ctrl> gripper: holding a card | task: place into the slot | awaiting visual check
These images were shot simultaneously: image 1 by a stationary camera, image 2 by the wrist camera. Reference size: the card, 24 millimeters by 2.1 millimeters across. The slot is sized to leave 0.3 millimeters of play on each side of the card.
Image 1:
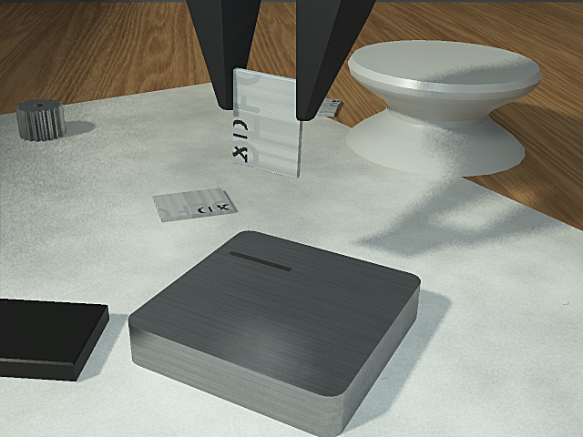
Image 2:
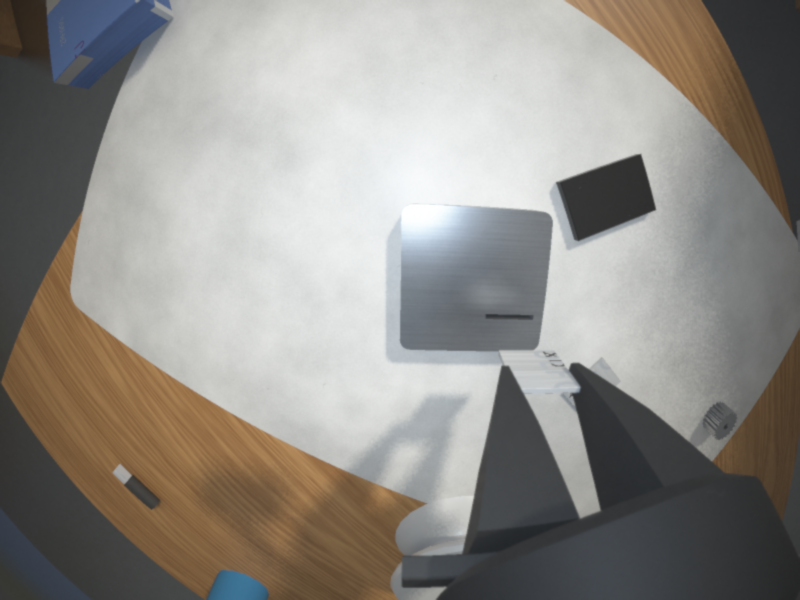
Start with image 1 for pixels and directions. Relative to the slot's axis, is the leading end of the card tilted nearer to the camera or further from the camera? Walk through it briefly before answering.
If it were straight, the card would be seen about 68° from end-on
It's seen about 66° from end-on
Its rear end leans 68 - 66 = 2° nearer to the camera, so its leading end points further from the camera
So: further

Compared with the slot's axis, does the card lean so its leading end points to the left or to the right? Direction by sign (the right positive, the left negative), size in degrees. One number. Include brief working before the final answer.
Leading end at x=265, y=169
30 mm back along its center line: x=268, y=81
If it were straight, that would be at x=266, y=80
The difference has a component of 2.4 px to the right
At about 3.23 px/mm, that's 2.4 / 3.23 = 0.7 mm
Its rear end leans asin(0.7 / 30) = 1° that way, so its leading end points to the left
So: -1

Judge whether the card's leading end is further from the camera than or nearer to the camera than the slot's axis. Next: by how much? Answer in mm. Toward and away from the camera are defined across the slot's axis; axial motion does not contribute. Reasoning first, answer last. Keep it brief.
Image 1: leading end at x=265, y=169, slot at x=259, y=260
Image 2: leading end at x=526, y=352, slot at x=509, y=317
Let g be the gap along the axis, d the offset away from image 1's camera, and s the offset to the right in image 1
s ≈ 2.0 mm
In image 1 it looks 30.0 mm out along the axis: 0.87 g + 0.5 d = 30.0
In image 2 it looks 16.2 mm out along the axis: 0.41 g + 0.9 d - 0.14 s = 16.2
Solving: g = 32.5 mm, d = 3.5 mm
So: further, 3.5 mm
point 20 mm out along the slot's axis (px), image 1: x=259, y=208
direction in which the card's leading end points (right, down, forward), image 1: [-0.05, 0.88, 0.47]
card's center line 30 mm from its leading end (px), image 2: x=546, y=388
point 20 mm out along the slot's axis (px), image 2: x=520, y=332
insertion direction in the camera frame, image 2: [0.04, -0.29, 0.96]
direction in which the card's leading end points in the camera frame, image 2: [0.08, -0.28, 0.96]
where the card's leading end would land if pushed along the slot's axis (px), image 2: x=508, y=324
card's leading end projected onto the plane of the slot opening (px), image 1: x=265, y=255
